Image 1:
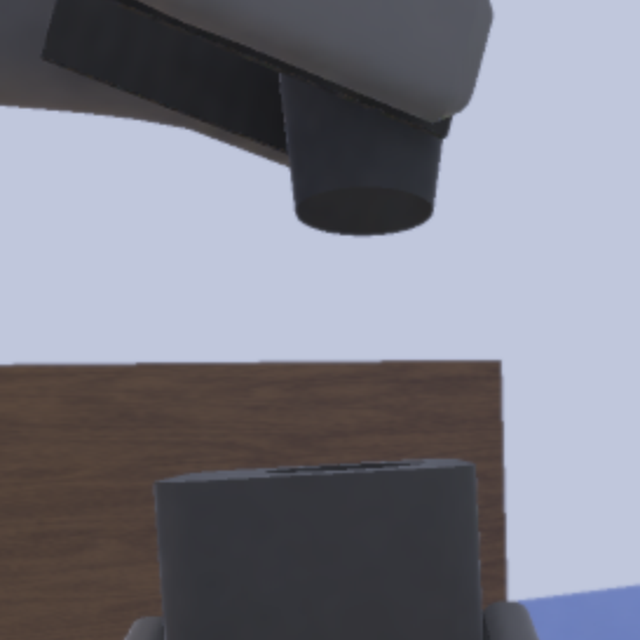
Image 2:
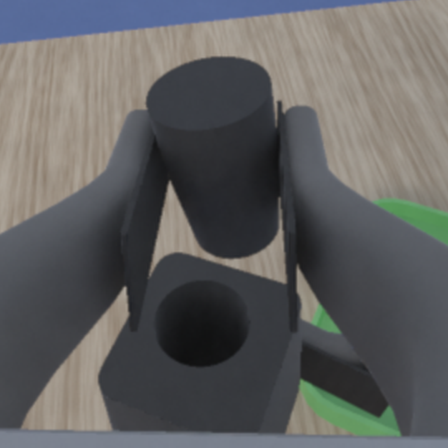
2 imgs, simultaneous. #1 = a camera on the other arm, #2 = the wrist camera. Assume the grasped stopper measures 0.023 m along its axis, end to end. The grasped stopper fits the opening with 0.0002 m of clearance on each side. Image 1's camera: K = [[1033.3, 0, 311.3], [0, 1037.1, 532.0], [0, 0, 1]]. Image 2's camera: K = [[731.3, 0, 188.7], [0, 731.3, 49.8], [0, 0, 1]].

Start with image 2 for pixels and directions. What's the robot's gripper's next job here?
Tilt the grasped stopper's back end 6 deg right and 7 deg to the near side, pivoting on its tip. Move the grasped stopper 6.4 mm left. Then push it straight in.
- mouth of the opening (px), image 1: (344, 467)
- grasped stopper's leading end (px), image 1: (364, 213)
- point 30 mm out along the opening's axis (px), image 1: (326, 135)
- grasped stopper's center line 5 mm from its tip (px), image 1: (364, 155)
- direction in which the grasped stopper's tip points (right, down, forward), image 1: [-0.01, 1.00, -0.05]
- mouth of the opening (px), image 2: (201, 321)
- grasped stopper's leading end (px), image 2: (236, 226)
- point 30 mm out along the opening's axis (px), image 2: (185, 190)
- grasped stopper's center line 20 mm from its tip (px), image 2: (212, 109)
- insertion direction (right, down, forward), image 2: [0.08, 0.79, 0.60]
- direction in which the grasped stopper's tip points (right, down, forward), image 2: [0.19, 0.85, 0.50]
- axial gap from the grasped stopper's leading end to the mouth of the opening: 21.8 mm
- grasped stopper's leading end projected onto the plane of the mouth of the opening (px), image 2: (242, 317)
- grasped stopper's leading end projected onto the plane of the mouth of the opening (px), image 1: (377, 467)

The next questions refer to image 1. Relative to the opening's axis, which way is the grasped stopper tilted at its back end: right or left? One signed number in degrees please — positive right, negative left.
+3

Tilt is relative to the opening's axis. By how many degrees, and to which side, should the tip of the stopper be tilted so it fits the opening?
3° to the right
